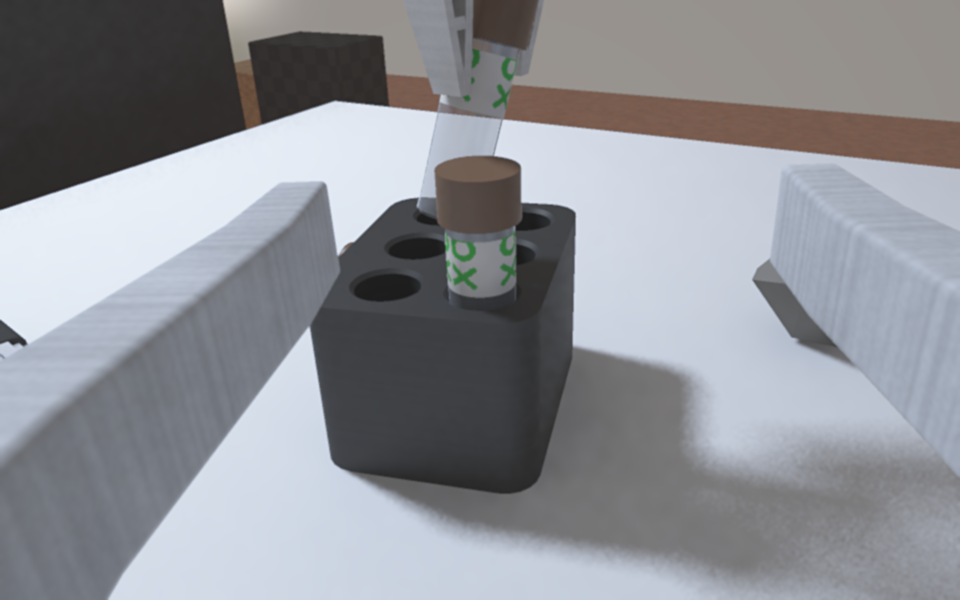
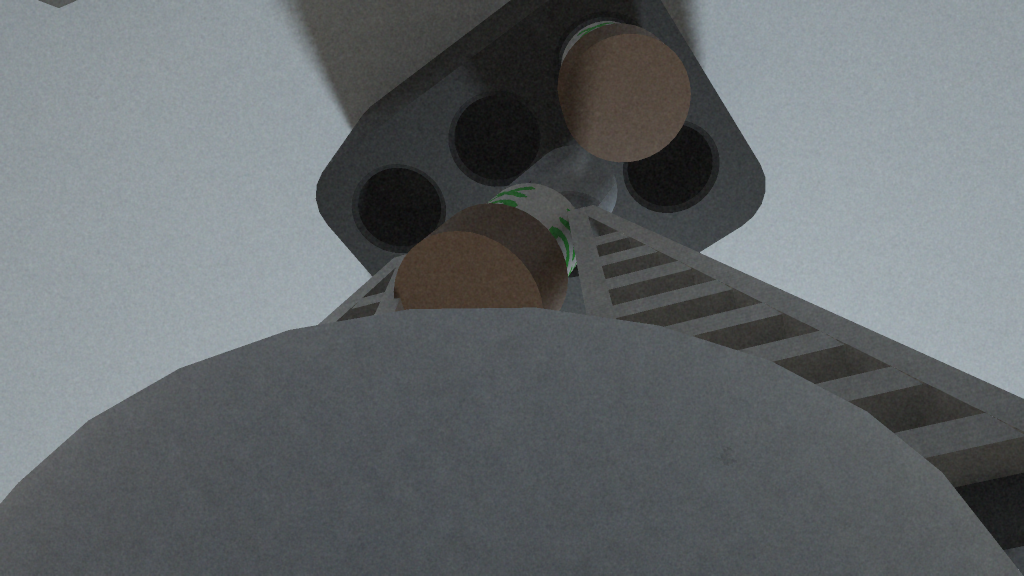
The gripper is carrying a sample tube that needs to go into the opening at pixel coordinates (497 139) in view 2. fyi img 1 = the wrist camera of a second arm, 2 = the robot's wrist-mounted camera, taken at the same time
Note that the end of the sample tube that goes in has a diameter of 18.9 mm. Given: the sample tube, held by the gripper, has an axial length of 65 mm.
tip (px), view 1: [447, 216]
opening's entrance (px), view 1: [504, 251]
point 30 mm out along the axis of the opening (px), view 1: [502, 158]
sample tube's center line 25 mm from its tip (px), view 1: [466, 133]
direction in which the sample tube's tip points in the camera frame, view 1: [-0.23, 0.93, 0.29]
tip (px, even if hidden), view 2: [574, 188]
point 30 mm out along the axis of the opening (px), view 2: [495, 180]
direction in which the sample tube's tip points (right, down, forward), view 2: [0.31, -0.36, 0.88]
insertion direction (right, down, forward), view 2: [0.00, -0.42, 0.91]
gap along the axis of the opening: 15 mm
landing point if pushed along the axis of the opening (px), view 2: [569, 168]
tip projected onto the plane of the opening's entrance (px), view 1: [450, 260]
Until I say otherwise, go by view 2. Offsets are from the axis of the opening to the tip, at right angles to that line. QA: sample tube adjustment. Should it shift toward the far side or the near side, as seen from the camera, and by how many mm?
Near side, 9 mm
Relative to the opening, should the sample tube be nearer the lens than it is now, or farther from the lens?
Nearer
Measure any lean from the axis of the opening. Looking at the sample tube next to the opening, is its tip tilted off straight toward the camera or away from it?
Its tip is tilted off away from the camera.
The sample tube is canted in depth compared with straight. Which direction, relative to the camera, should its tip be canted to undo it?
Toward the camera
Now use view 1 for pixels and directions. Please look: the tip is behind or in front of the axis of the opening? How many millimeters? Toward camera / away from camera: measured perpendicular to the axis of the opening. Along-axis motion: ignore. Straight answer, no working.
5 mm in front
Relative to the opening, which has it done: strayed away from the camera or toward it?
toward
